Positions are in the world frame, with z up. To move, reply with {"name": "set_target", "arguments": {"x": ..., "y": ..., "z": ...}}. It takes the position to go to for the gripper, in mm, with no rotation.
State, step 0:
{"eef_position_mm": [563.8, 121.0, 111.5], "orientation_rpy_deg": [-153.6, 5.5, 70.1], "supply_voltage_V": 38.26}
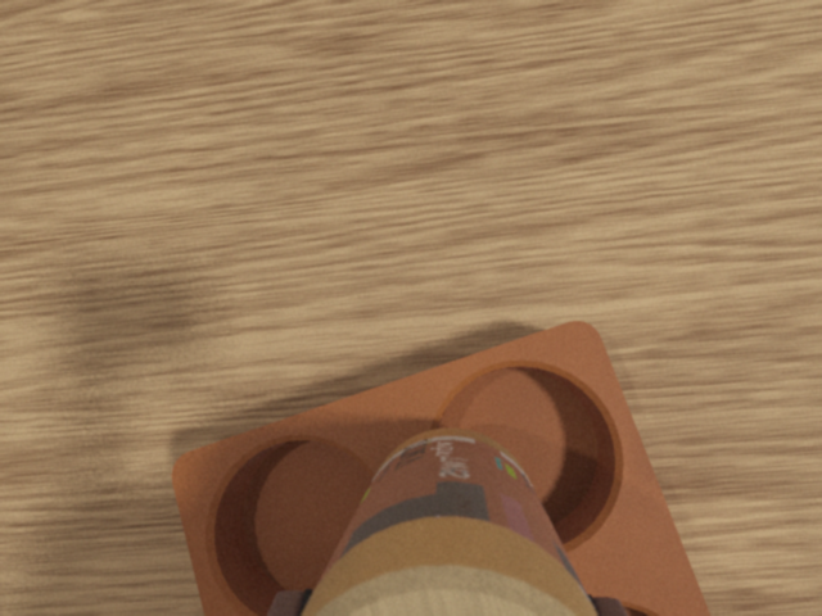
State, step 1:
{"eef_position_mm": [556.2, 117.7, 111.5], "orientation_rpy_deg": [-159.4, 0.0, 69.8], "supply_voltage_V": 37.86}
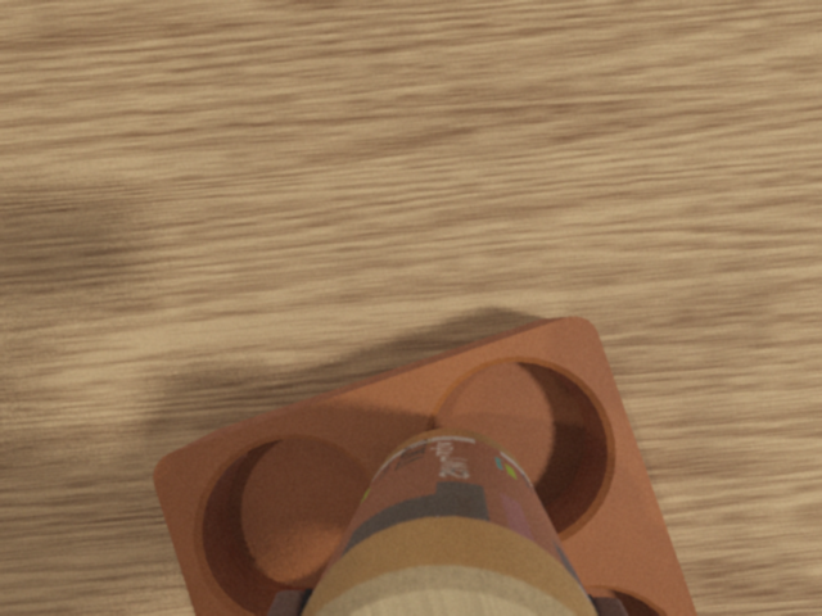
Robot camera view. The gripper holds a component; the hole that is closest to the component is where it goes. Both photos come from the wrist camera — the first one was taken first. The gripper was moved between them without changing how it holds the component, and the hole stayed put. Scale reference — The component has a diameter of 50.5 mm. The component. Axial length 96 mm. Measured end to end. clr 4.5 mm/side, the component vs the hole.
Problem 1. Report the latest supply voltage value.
37.86 V

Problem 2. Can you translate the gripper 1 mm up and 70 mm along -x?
{"name": "set_target", "arguments": {"x": 486.2, "y": 117.7, "z": 112.5}}
